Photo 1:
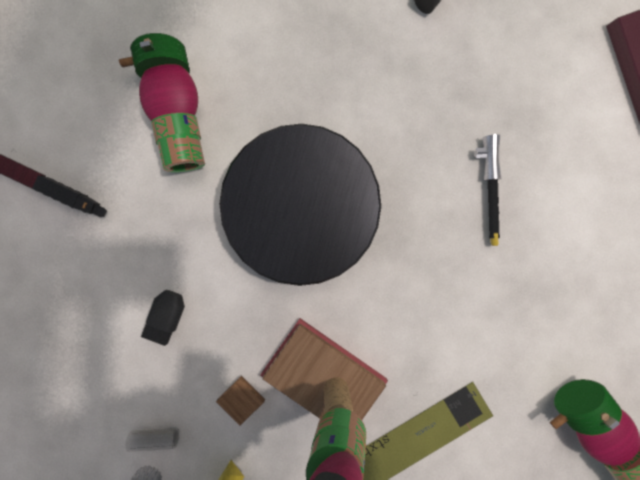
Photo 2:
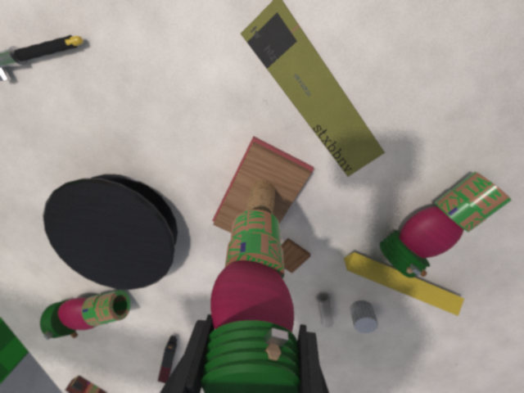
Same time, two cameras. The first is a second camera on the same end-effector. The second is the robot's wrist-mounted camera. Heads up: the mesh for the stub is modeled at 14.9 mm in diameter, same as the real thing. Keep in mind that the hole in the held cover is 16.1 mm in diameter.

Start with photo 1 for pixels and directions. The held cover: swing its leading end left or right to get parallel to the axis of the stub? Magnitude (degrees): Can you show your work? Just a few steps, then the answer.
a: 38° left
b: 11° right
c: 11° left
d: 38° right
Leading end at (341, 431)
20 mm back along its center line: (336, 461)
If it were straight, that would be at (345, 459)
The difference has a component of 9.1 px left
At about 2.42 px/mm, that's 9.1 / 2.42 = 3.8 mm
Its rear end leans asin(3.8 / 20) = 11° that way, so its leading end points right
Final answer: c
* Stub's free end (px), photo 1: (339, 419)
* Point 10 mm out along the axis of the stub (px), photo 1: (341, 430)
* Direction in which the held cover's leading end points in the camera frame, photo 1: [0.17, -0.08, 0.98]
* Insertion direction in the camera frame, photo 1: [-0.01, -0.02, 1.00]
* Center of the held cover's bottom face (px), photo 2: (256, 227)
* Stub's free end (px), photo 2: (258, 217)
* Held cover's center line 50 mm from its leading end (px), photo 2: (253, 326)
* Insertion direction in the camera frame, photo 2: [0.09, -0.45, 0.89]
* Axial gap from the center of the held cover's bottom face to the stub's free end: 10.4 mm
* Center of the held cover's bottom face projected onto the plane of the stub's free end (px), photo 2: (258, 216)
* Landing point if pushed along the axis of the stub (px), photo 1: (340, 419)
